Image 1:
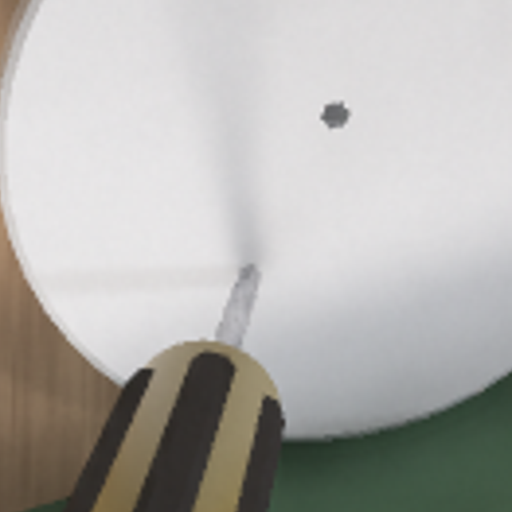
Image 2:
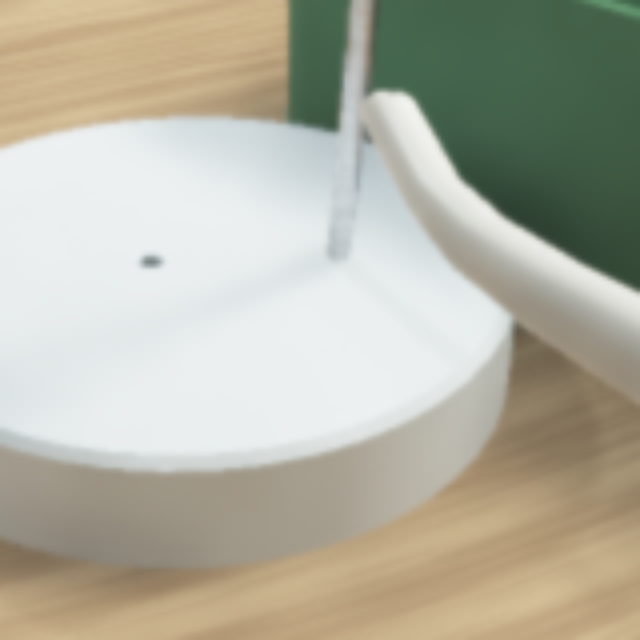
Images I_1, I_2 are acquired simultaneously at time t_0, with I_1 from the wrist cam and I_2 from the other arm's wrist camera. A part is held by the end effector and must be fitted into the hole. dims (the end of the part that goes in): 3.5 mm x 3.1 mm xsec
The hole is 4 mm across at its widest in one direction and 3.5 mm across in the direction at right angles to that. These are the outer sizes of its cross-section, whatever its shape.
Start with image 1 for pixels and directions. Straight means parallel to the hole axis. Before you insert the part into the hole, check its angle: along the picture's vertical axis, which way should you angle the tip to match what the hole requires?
Up
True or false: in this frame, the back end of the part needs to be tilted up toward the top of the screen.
False
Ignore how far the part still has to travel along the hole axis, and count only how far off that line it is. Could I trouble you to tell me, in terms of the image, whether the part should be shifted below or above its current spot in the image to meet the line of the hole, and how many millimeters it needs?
Above, 24 mm
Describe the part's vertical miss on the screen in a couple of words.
Too far down
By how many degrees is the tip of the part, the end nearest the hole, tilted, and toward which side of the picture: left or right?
13° to the right
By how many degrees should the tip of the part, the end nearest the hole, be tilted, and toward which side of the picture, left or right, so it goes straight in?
13° to the left
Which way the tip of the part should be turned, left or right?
It should be turned to the left.
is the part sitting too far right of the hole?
no
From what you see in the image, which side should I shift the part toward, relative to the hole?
The right
